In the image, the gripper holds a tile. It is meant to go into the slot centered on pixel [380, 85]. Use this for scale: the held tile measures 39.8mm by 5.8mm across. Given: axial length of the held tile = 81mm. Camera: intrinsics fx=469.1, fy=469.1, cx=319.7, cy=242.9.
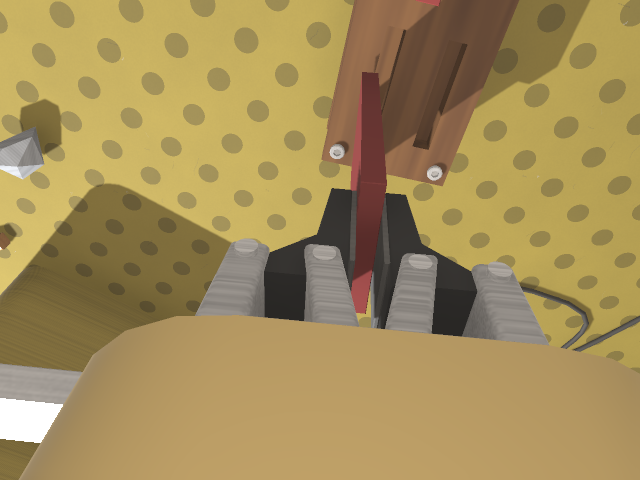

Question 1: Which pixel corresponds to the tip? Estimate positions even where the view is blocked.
[363, 125]
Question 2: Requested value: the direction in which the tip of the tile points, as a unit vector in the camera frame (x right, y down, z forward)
[0.08, -0.59, 0.80]
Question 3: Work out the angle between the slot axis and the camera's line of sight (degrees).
17.9
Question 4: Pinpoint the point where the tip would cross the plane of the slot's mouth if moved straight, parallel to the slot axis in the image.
[363, 121]
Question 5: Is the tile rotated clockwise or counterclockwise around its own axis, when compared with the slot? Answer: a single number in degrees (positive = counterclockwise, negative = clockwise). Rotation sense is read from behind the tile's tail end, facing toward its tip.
8.0
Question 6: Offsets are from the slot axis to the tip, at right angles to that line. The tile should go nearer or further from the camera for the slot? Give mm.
Nearer, 13 mm.
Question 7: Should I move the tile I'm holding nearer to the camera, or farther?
I should move it nearer.
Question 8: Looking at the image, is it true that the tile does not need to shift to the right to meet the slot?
No
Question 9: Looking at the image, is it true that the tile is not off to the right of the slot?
Yes
